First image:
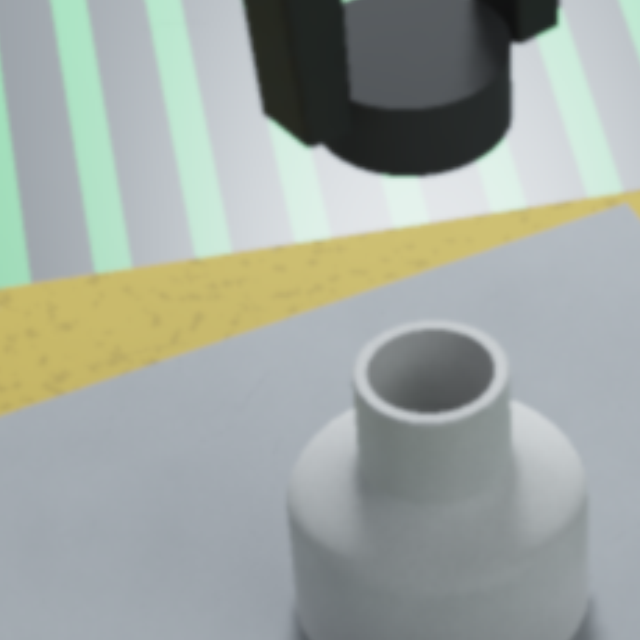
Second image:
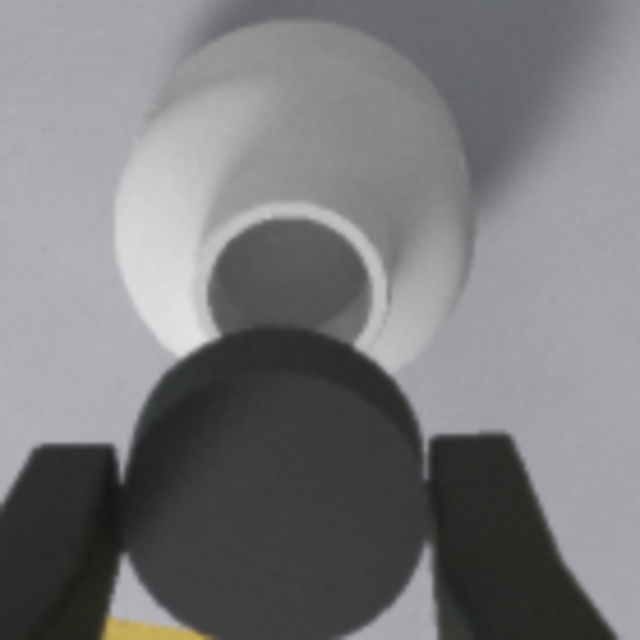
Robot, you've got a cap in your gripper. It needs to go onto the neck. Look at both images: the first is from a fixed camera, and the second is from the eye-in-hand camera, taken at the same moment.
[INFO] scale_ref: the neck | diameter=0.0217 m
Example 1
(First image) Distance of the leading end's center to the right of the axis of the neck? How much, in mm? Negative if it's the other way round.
-0.6
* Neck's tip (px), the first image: (431, 370)
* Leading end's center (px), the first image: (412, 116)
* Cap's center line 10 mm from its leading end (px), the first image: (409, 53)
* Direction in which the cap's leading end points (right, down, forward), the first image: [0.00, 0.71, 0.70]
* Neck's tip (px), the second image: (290, 295)
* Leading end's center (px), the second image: (278, 462)
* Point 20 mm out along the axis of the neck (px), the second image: (284, 360)
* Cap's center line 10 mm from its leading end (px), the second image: (274, 510)
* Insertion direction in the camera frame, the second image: [-0.01, -0.39, 0.92]
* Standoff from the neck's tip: 43.2 mm
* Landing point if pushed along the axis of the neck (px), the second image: (290, 303)
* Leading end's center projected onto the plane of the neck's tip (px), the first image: (426, 367)
